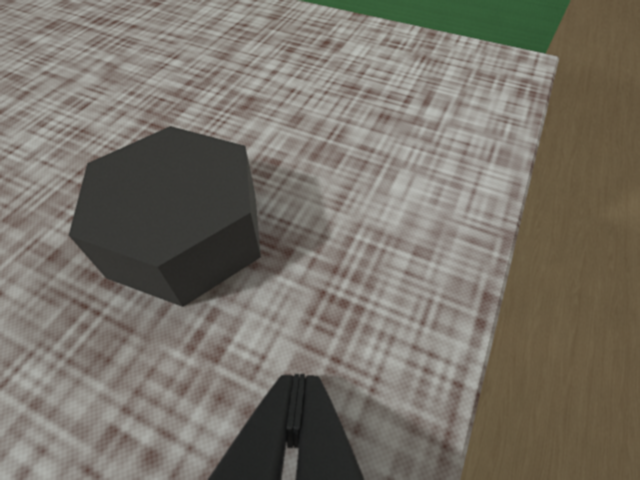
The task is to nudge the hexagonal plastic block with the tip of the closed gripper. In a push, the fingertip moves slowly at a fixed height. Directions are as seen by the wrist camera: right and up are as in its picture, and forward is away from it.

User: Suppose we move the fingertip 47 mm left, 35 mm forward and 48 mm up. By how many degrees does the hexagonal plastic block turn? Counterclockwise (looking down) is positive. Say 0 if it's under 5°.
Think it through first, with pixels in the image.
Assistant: The push goes from (299, 382) to (206, 258).
In the image, it goes mostly up.
The center of mass is at (176, 211). Projected to the push's height, it's at (183, 226).
The push's line passes through the center of mass.
Pushing up, through the center of mass, slides it with almost no turn.
Answer: 0

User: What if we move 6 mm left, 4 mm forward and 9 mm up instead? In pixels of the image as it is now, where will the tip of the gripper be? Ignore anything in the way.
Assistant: (286, 356)
